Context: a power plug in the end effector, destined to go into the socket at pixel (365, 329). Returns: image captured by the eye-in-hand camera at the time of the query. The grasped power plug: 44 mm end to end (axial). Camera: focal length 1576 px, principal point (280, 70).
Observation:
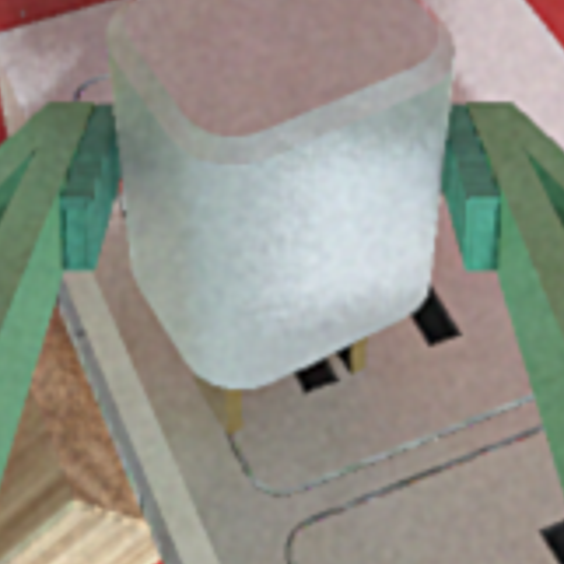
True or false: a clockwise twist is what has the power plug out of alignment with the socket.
False
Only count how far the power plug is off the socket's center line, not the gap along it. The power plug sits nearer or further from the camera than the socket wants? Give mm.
Nearer, 6.4 mm.
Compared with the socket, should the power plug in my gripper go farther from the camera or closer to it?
It should go farther from the camera.
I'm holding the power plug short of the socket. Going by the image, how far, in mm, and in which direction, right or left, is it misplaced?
7.7 mm, left
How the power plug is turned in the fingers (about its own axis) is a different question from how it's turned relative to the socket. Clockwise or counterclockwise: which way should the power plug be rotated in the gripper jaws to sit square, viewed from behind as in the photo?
Clockwise
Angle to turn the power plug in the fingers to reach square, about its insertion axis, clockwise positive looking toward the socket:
+30°
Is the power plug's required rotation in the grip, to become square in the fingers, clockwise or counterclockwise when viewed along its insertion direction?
Clockwise
